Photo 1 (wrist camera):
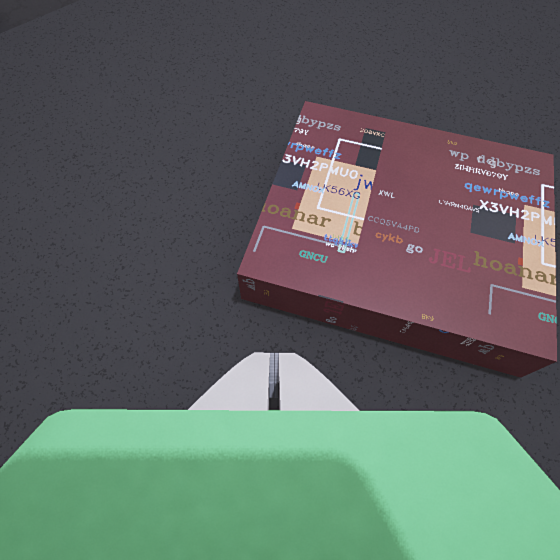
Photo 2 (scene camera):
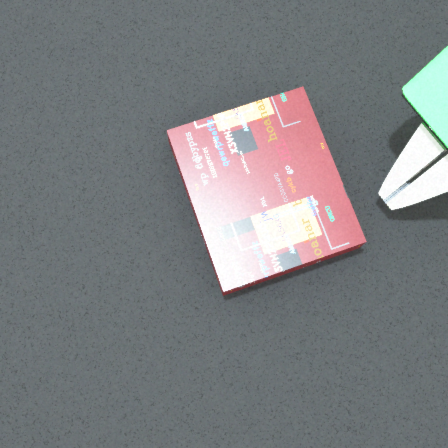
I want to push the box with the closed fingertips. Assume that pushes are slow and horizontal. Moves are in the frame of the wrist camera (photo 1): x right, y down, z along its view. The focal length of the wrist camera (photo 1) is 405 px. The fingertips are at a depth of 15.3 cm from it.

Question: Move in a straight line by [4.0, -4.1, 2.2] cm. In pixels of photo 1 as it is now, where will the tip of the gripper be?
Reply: [368, 254]

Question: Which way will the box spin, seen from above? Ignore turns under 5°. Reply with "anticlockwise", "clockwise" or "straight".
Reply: straight

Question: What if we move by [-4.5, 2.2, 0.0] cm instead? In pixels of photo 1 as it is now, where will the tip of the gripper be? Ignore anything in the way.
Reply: [153, 417]

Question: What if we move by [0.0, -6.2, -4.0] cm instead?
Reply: [272, 163]

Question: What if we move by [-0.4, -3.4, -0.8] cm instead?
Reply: [262, 268]

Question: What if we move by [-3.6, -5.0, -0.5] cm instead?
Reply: [174, 224]

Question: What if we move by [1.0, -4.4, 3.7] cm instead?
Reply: [295, 249]

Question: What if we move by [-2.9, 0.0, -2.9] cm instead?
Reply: [176, 378]
